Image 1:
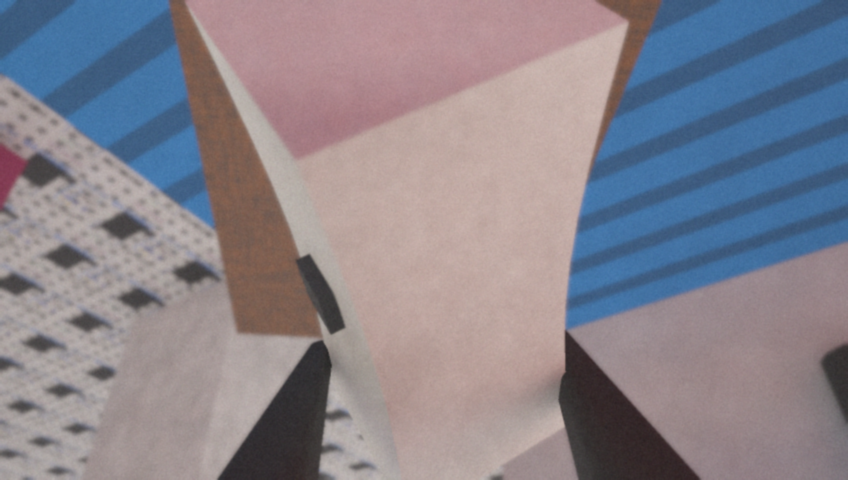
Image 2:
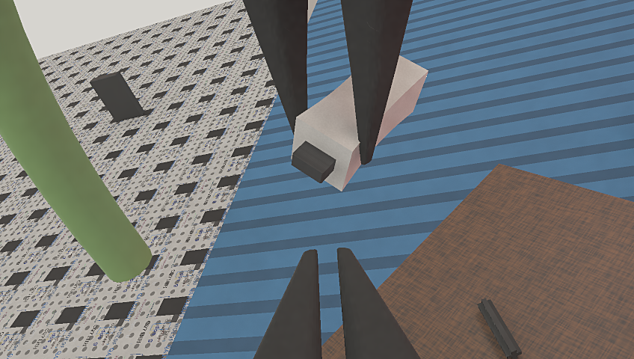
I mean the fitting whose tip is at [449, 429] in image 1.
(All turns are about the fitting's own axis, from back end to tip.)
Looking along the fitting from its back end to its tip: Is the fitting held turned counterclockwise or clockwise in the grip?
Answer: counterclockwise
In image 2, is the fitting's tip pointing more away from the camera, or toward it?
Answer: toward
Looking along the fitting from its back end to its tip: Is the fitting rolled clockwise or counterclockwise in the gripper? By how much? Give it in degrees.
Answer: counterclockwise, 27°
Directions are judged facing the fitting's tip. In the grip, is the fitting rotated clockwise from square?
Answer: yes
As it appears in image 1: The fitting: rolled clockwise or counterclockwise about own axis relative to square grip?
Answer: counterclockwise
